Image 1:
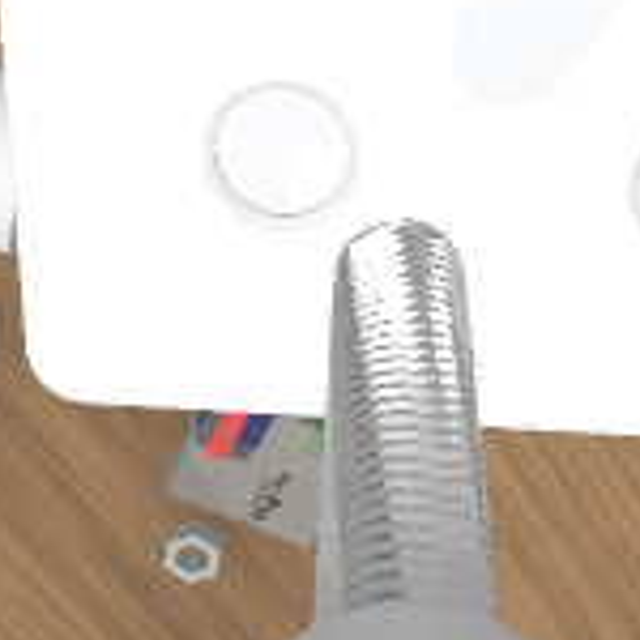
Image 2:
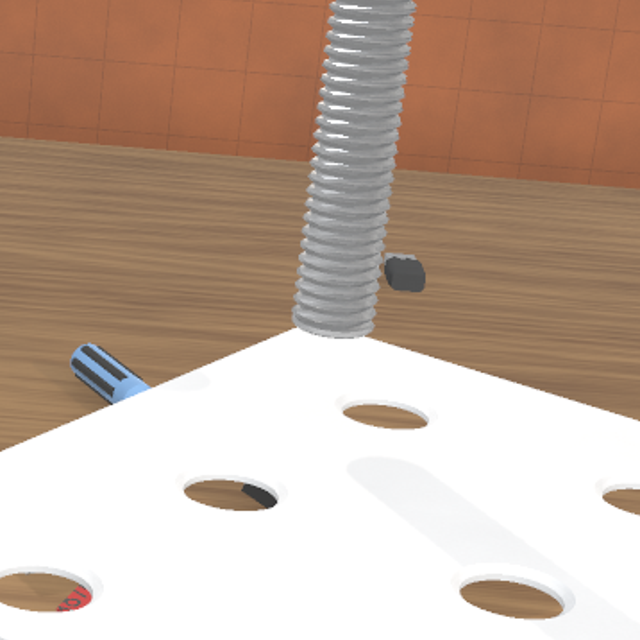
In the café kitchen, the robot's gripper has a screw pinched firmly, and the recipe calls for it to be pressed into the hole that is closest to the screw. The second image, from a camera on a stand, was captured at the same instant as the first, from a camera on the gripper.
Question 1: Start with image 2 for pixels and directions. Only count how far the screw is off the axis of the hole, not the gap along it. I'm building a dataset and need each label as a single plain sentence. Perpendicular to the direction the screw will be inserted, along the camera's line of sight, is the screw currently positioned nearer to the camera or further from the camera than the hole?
It is positioned nearer to the camera.
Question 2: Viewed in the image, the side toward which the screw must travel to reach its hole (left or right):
Right
